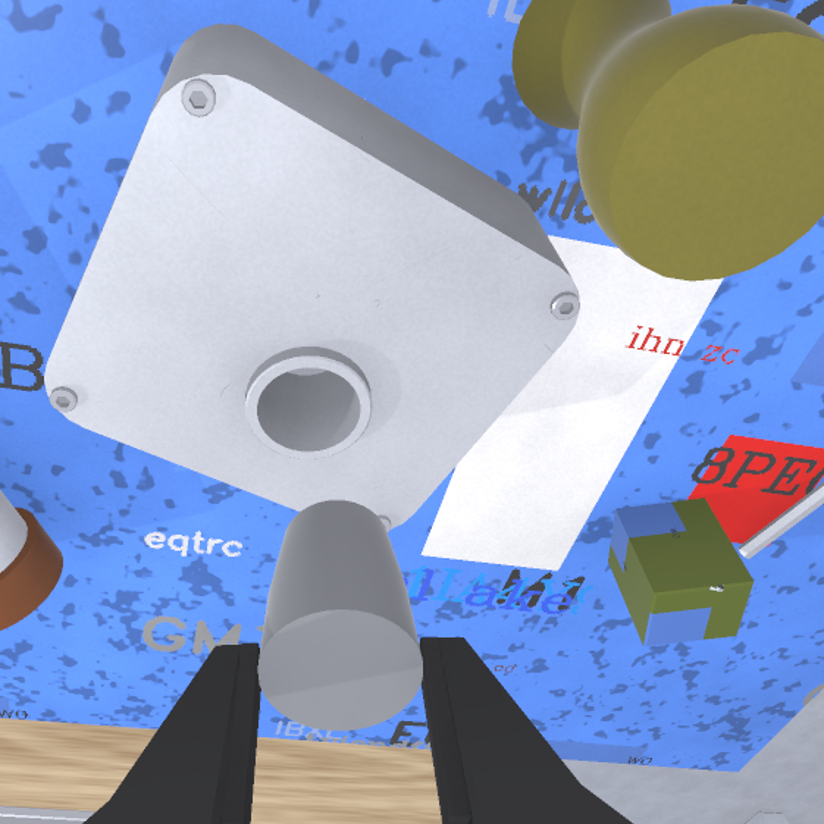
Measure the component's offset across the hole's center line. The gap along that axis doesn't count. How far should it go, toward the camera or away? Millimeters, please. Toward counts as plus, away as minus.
-3 mm
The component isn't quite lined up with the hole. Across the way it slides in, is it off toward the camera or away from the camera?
toward
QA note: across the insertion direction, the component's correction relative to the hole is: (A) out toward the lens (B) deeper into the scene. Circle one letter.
B
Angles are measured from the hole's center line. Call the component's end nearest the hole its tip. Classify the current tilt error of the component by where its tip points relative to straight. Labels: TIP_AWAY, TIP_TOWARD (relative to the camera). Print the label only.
TIP_AWAY
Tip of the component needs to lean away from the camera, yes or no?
No
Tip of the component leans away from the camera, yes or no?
Yes
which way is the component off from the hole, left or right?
right
